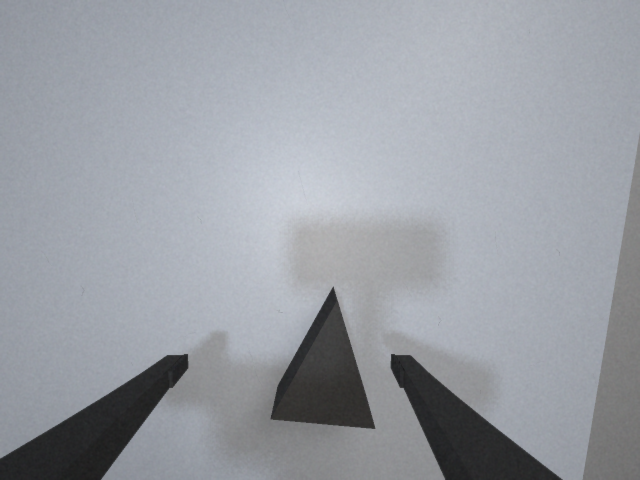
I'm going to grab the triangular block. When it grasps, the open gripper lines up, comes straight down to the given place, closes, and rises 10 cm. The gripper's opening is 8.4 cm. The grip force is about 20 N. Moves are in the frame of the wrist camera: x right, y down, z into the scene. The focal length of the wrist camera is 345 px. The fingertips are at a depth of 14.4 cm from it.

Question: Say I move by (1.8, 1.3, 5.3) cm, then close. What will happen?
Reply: It's held firmly, and lifts cleanly.

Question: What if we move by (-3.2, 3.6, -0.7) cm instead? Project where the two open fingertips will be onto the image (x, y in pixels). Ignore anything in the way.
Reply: (101, 457) and (314, 457)

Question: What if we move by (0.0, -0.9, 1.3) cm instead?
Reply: (199, 331) and (384, 331)

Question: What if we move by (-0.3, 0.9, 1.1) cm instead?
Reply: (191, 372) and (378, 372)

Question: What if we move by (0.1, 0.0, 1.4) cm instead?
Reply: (203, 349) and (387, 349)

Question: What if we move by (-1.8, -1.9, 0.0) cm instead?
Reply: (144, 315) and (347, 316)

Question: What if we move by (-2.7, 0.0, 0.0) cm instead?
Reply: (122, 360) and (324, 360)

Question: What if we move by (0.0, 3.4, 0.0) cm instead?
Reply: (188, 442) and (390, 441)
